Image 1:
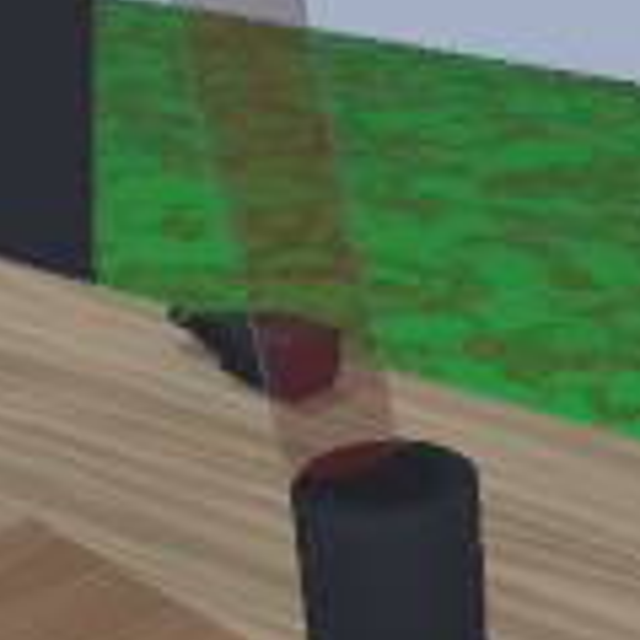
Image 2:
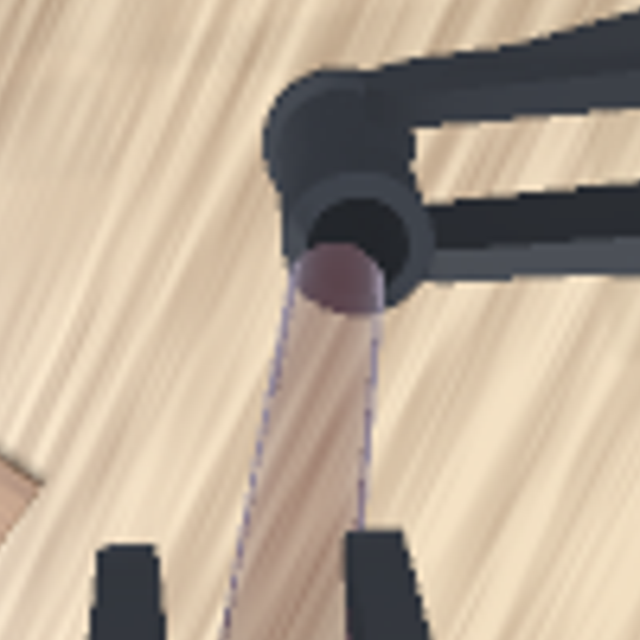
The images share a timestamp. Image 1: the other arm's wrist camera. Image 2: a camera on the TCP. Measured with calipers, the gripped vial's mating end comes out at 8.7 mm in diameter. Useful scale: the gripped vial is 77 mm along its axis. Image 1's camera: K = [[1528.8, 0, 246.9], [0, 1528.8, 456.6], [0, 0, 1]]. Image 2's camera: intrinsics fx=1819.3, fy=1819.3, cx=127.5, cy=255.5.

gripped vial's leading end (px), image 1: x=342, y=457
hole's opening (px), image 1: x=383, y=477
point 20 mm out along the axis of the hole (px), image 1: x=360, y=212
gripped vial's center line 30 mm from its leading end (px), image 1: x=250, y=52
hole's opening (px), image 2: x=358, y=246
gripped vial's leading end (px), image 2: x=336, y=281
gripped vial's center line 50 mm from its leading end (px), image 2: x=291, y=609
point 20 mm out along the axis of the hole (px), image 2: x=372, y=319
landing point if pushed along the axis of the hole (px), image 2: x=336, y=278
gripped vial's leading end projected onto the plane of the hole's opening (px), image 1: x=343, y=466
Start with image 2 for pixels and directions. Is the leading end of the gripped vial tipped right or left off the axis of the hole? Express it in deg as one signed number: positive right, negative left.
7
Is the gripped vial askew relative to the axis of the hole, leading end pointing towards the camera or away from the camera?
towards
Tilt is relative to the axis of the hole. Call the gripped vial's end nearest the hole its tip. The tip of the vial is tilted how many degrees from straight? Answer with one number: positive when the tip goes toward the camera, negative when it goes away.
+7°
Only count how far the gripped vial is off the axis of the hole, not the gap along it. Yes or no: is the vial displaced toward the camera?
No
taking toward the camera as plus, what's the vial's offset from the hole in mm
-2.7 mm
